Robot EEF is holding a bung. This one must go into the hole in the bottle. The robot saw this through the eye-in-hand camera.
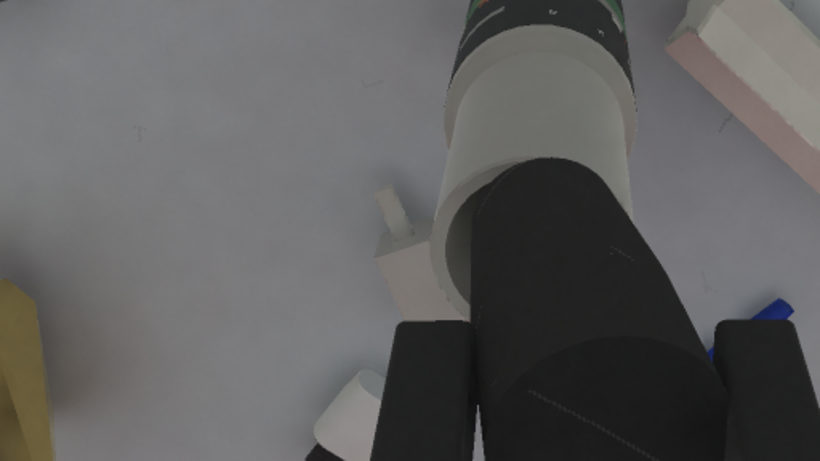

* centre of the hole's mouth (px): [532, 253]
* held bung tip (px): [544, 224]
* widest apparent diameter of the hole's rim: 175 px
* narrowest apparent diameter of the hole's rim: 156 px
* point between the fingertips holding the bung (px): [593, 359]
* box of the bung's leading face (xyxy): [471, 157, 617, 286]
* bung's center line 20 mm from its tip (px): [571, 312]
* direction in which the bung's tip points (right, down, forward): [-0.12, -0.51, 0.85]
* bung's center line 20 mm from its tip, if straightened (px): [541, 303]
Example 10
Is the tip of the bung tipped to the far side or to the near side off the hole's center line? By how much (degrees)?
3.1° to the near side
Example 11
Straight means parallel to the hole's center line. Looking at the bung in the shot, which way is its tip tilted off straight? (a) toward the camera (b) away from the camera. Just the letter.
a
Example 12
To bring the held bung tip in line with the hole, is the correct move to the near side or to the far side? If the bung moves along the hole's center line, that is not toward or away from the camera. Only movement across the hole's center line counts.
far side
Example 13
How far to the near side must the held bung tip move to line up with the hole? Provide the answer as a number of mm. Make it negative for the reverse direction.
-9
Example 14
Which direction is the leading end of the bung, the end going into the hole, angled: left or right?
left
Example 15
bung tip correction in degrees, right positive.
9.2
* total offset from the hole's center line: 9 mm
